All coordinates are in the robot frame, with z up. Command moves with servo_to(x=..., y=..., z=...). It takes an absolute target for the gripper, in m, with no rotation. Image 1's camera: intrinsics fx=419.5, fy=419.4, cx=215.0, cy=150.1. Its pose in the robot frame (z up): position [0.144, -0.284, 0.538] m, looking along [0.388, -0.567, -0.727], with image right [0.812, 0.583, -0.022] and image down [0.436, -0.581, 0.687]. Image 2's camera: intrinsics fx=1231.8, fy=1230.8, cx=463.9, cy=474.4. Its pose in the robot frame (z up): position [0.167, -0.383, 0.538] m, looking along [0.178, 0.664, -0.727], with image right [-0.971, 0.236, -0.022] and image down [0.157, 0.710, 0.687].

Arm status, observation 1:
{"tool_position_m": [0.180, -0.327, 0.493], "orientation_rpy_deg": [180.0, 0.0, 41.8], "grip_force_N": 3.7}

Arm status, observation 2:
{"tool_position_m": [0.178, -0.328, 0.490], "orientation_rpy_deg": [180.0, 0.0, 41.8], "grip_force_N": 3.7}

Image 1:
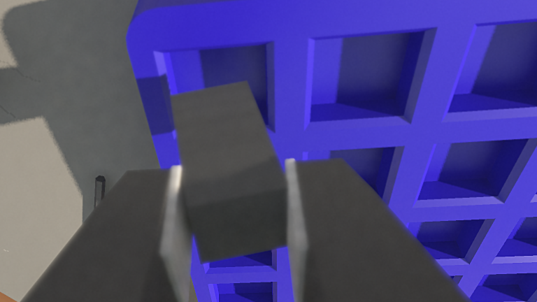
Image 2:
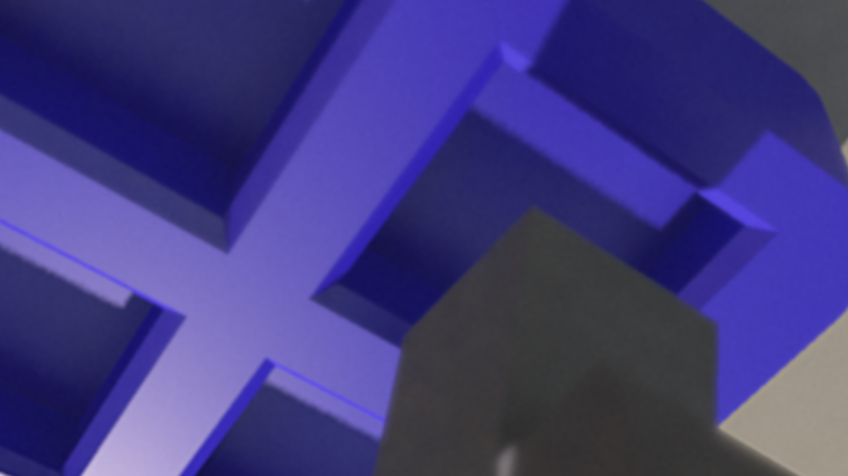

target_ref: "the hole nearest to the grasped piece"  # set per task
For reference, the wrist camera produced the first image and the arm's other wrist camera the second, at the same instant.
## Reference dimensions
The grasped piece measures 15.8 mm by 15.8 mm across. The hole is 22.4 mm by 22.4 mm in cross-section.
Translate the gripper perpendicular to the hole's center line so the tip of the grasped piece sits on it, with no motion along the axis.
servo_to(x=0.179, y=-0.328, z=0.490)
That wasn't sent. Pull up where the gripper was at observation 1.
[0.180, -0.327, 0.493]
